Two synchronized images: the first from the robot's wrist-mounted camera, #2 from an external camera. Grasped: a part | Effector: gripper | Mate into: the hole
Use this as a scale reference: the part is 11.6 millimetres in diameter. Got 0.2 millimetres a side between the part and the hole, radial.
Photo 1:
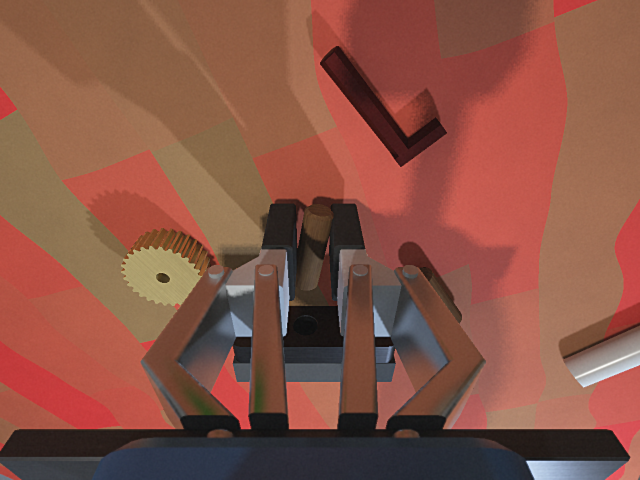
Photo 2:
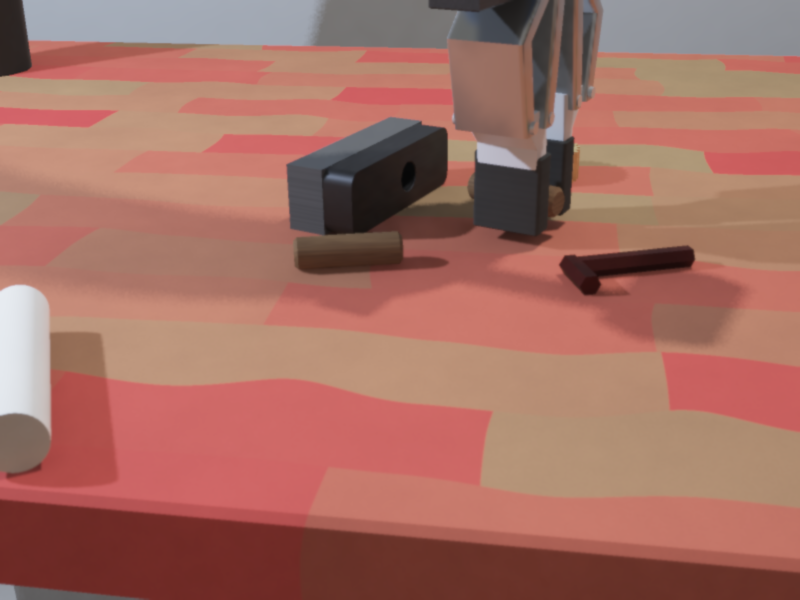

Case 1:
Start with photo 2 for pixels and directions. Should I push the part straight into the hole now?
No. Swing the part's back end 3.2 deg toward the top of the picture and 9.0 deg to the far side, pivoting on its leading end. Move the part 1.0 mm toward the bottom of the picture. Then slide it straight in.
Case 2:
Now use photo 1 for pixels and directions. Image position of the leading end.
(304,283)
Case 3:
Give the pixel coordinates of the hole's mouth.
(305,324)
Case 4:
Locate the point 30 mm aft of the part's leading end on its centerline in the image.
(316,228)
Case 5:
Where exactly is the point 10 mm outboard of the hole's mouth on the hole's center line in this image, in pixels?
(305,311)
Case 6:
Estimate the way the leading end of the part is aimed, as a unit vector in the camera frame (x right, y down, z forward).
[-0.17, 0.80, 0.58]
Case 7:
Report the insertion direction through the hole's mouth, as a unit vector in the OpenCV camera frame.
[0.00, 0.81, 0.58]
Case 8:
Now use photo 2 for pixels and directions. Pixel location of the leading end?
(473,183)
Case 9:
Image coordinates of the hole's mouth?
(408,176)
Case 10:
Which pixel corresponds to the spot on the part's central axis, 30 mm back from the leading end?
(538,198)
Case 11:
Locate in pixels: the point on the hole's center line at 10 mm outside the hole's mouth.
(430,179)
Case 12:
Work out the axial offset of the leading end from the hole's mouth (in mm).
29.3 mm
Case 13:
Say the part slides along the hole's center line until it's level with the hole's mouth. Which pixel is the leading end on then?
(408,173)
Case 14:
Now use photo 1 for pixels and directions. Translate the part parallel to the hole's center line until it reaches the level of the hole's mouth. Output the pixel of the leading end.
(305,326)
